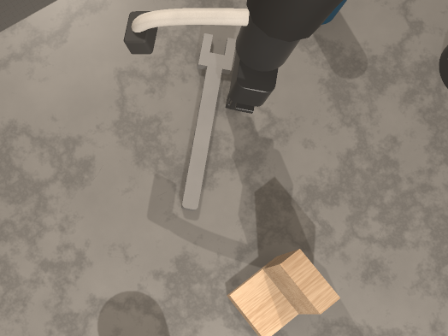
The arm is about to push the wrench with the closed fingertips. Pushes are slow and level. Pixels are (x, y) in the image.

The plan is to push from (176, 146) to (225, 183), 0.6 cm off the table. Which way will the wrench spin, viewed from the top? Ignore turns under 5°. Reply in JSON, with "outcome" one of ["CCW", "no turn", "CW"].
{"outcome": "CCW"}
